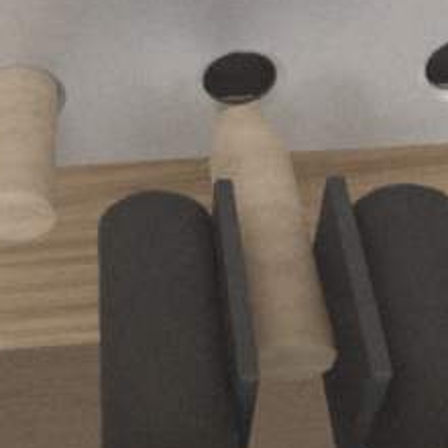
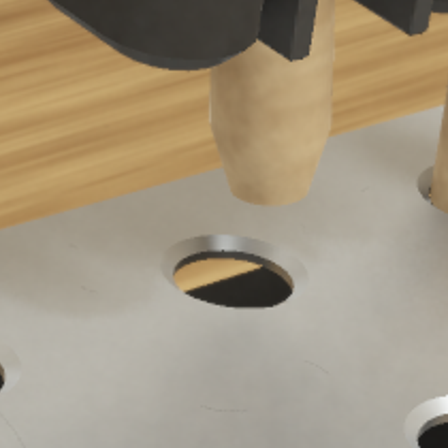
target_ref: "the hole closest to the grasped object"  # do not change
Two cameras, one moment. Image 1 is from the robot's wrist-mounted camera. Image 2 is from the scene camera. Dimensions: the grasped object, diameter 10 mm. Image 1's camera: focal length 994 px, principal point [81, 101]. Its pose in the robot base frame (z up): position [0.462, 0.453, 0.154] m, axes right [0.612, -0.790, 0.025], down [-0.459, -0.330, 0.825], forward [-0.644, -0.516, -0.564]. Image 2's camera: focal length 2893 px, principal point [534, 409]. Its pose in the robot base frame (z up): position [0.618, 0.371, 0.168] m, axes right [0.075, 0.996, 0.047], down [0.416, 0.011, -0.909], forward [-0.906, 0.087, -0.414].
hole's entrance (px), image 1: [240, 83]
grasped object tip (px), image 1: [240, 120]
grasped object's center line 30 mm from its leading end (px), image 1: [285, 333]
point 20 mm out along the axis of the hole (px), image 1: [260, 198]
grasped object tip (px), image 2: [269, 189]
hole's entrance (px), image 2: [234, 270]
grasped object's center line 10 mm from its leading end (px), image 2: [271, 78]
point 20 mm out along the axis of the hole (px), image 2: [262, 57]
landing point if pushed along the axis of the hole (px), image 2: [257, 276]
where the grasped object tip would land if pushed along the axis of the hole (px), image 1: [233, 74]
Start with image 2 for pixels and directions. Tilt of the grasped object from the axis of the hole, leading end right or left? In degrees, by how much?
right, 6°
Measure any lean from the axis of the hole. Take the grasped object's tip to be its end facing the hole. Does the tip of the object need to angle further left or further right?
Further left
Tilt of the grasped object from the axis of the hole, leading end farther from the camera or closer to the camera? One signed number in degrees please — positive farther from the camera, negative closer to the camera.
-2
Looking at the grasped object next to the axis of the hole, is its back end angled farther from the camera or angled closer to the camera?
farther
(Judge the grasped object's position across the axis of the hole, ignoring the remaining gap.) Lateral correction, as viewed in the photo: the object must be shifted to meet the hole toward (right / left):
Left
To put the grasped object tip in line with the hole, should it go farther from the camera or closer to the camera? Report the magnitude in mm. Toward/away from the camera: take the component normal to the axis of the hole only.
farther, 0.5 mm
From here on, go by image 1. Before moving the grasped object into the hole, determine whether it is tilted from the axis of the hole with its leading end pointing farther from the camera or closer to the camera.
closer
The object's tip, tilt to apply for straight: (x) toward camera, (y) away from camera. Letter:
y
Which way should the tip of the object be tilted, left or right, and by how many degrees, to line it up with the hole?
Right, 2 degrees
